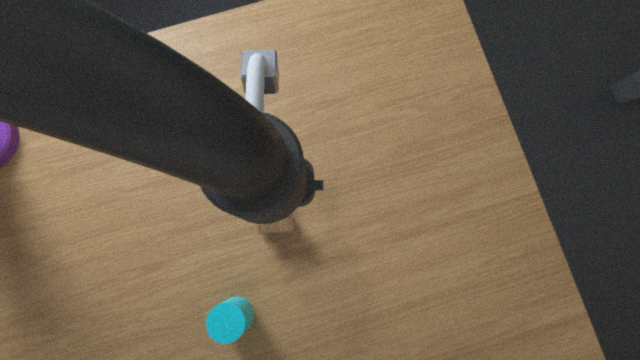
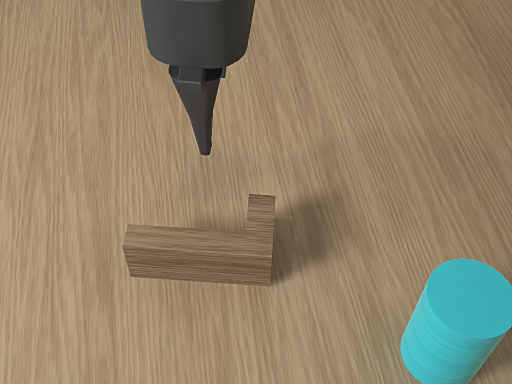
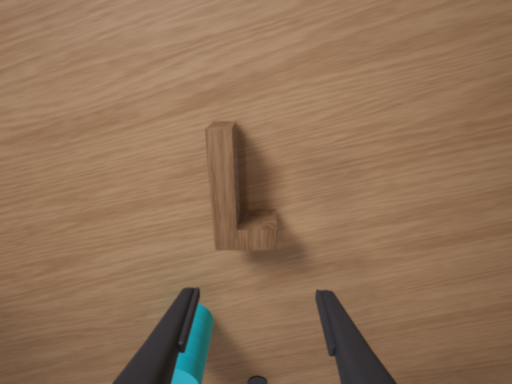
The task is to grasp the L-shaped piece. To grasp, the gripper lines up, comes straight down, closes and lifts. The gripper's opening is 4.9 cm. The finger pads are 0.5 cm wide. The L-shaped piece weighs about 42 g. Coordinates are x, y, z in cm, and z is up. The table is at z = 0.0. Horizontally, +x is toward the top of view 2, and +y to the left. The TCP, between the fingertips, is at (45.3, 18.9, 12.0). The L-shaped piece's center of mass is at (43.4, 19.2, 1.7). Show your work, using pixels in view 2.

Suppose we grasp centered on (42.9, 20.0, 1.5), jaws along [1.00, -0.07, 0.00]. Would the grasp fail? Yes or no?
Open fingertips: (197, 292) and (207, 225)
Their height above the table: 1.5 cm
Way in: clear.
The fingers overlap it by 2.0 cm from their tips.
Width at the pads: 1.6 cm
Once gripped, the pads press on it head-on.
Weight: about 42 g
Center of mass: (215, 249), 0.9 cm horizontally from the middle of where it's gripped
The pads can hold that.
Answer: No
